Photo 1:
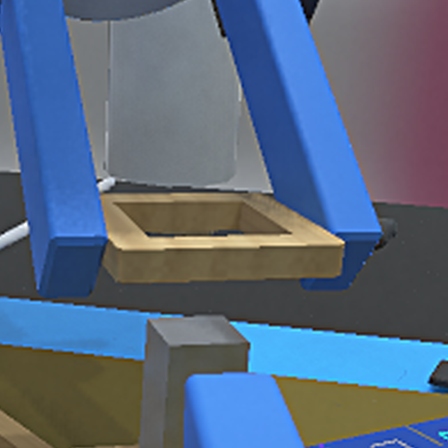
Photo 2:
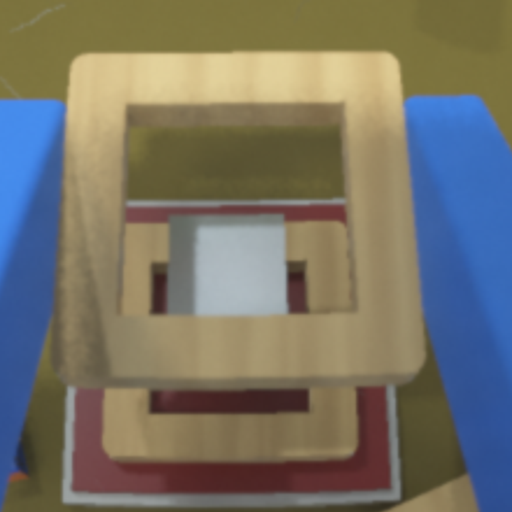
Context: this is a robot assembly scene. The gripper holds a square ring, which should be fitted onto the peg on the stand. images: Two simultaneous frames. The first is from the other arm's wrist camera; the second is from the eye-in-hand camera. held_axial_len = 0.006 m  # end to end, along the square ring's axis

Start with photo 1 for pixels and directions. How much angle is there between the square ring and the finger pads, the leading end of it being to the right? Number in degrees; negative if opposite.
0.3

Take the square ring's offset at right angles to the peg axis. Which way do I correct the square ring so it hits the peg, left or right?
right

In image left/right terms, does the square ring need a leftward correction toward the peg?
No

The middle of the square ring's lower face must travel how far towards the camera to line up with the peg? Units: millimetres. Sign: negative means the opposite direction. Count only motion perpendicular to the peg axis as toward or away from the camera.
-1
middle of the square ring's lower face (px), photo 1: (196, 249)
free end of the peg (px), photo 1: (197, 329)
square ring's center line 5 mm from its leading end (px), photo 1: (198, 224)
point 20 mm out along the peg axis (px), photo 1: (204, 235)
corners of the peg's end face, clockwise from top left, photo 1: (146, 318), (222, 315), (250, 342), (169, 345)
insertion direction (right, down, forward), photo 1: [-0.04, 0.95, 0.32]
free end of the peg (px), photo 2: (226, 269)
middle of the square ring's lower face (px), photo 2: (236, 223)
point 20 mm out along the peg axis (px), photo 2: (224, 216)
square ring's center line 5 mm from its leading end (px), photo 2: (236, 208)
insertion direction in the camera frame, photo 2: [0.01, 0.53, 0.85]
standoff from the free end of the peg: 17 mm
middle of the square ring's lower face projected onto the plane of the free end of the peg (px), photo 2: (236, 268)
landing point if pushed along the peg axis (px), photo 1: (190, 330)
